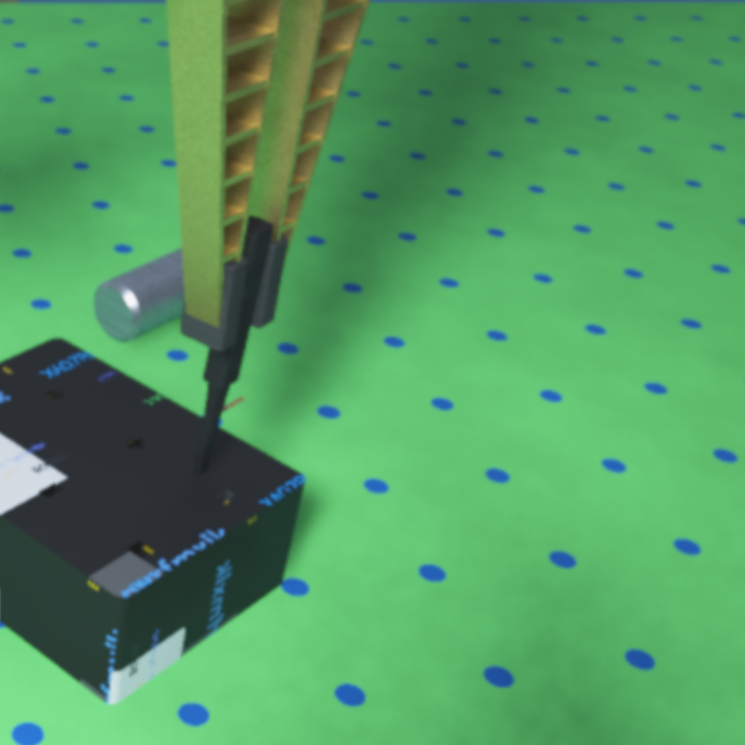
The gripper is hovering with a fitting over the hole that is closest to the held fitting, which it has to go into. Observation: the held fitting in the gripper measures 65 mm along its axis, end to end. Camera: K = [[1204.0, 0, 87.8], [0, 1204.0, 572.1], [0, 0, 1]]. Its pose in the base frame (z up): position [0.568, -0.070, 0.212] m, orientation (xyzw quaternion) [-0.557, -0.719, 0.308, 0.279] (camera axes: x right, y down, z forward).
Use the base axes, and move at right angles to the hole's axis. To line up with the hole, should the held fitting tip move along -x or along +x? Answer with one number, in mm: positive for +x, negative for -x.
+5.8

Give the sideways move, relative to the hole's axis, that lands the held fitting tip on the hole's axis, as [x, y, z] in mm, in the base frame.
[5.8, 7.3, 0.0]

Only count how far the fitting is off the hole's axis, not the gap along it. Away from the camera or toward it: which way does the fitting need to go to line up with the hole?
toward

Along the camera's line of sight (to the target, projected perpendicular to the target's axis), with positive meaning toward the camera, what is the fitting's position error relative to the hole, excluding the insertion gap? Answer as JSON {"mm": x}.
{"mm": -6.2}

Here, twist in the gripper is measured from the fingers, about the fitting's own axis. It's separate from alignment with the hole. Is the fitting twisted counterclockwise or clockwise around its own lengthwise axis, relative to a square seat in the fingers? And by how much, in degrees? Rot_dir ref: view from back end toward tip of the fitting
Can't tell exactly from this view: probably between 5° clockwise and 37° counterclockwise. A closer look or another angle would help.

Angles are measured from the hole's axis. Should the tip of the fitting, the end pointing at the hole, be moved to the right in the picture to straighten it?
Yes

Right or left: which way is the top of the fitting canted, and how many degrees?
Right, 3 degrees

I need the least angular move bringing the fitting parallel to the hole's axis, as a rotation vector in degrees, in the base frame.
[3, 1, 0]

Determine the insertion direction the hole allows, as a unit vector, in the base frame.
[0.00, 0.00, -1.00]

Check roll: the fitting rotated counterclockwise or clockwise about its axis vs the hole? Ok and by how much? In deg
Can't tell exactly from this view: probably between 10° clockwise and 32° counterclockwise. I'd look again from closer, or from another side.

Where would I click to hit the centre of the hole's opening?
[224, 497]

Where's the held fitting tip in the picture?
[200, 470]

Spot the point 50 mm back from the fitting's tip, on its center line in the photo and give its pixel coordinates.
[240, 288]

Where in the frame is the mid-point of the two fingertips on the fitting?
[227, 327]

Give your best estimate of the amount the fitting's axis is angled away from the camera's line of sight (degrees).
55°

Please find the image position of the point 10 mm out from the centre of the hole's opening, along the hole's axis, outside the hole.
[230, 464]

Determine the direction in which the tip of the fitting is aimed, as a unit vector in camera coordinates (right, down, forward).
[-0.12, 0.75, 0.65]

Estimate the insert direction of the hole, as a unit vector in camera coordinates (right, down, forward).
[-0.06, 0.75, 0.66]

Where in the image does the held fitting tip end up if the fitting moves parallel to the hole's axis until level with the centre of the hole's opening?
[199, 478]
